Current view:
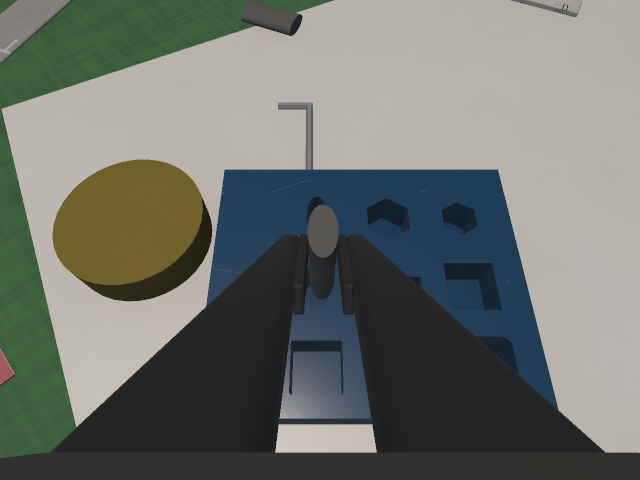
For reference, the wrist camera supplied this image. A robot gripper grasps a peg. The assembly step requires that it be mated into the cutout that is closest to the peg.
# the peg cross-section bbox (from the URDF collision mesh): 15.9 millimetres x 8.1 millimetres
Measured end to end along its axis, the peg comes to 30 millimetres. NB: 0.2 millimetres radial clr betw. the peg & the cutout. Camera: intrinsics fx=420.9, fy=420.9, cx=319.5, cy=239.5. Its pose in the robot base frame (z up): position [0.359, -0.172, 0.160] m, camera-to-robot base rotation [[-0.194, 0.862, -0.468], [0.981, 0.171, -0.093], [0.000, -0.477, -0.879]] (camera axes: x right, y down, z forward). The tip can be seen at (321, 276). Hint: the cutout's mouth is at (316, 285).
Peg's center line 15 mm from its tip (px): (322, 255)
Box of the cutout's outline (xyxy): [304, 263, 329, 308]
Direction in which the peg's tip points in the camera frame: [-0.01, 0.48, 0.88]
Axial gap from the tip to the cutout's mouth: 5.9 mm
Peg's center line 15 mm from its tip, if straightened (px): (322, 255)
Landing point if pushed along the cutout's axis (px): (321, 283)
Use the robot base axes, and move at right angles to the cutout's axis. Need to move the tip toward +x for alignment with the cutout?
Yes
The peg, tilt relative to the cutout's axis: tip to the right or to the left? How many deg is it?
0 degrees
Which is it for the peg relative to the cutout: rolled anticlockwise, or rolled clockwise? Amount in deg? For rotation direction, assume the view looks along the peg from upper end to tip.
0 degrees
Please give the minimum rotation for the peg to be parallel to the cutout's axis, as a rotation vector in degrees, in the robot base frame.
[0, 0, 0]
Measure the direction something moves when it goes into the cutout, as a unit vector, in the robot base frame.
[0.00, 0.00, -1.00]
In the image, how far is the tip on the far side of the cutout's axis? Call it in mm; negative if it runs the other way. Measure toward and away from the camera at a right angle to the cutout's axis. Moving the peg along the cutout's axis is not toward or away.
+1.0
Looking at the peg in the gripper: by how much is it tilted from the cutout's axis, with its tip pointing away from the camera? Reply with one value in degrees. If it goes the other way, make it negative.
0
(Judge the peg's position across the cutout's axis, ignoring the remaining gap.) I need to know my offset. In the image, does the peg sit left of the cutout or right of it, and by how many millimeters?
Right of it, 1.7 mm
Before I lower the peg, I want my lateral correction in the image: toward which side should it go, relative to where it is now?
The left.
